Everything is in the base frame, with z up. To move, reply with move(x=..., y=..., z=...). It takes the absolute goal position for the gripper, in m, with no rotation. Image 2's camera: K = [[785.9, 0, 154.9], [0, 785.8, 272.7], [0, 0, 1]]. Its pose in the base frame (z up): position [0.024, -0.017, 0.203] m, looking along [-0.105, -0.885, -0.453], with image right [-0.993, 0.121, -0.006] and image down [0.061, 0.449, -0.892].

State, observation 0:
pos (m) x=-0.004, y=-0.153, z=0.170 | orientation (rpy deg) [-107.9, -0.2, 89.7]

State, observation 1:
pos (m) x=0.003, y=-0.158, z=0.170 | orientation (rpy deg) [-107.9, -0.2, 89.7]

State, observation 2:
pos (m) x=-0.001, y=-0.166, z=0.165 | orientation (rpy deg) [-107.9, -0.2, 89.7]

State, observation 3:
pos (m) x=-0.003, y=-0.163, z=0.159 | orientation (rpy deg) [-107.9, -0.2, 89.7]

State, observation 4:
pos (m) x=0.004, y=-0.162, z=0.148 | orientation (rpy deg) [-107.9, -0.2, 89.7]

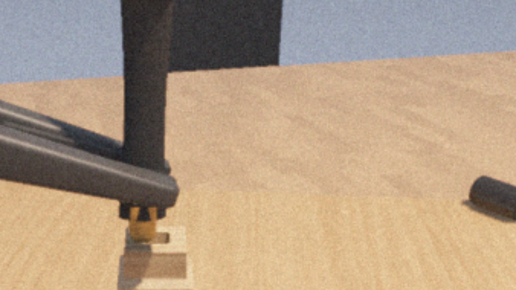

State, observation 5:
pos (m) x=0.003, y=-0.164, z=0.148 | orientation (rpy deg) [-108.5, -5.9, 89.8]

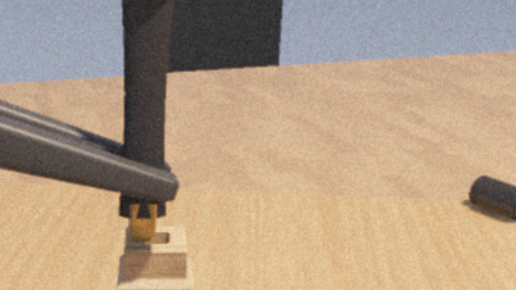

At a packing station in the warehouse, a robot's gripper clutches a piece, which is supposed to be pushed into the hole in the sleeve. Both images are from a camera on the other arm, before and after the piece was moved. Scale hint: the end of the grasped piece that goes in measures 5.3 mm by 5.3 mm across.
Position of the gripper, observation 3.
x=-0.003, y=-0.163, z=0.159
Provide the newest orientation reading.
[-108.5, -5.9, 89.8]
